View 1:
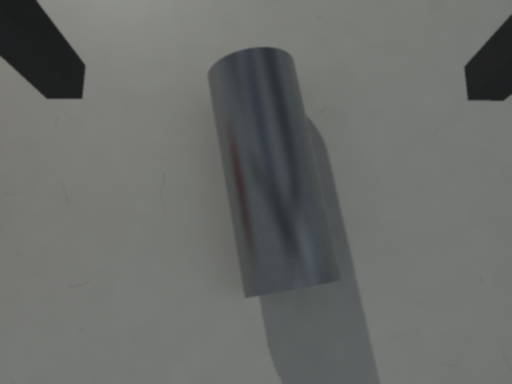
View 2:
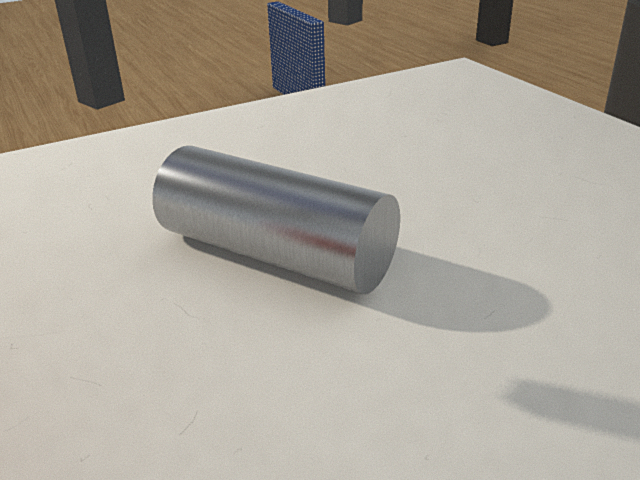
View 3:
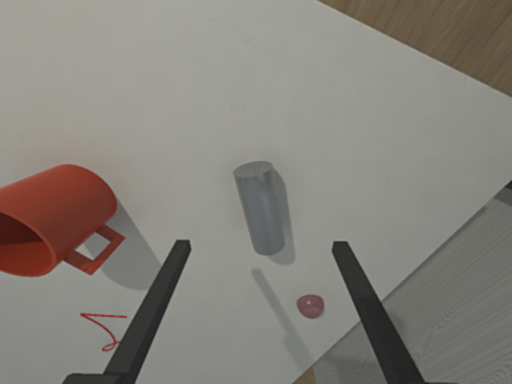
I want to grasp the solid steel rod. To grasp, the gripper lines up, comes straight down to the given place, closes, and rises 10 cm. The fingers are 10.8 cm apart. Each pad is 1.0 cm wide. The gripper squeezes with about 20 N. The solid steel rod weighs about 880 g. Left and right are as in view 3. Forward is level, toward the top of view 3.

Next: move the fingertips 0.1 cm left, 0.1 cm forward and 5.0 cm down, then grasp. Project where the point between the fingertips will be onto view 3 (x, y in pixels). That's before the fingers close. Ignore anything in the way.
[259, 208]

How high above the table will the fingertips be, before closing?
3.3 cm

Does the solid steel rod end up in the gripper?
No.

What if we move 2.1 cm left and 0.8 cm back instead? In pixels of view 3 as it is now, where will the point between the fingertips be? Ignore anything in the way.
[233, 252]

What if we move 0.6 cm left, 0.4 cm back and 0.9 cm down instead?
[252, 240]

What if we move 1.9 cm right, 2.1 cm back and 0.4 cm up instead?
[284, 269]

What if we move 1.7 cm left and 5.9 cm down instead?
[244, 204]
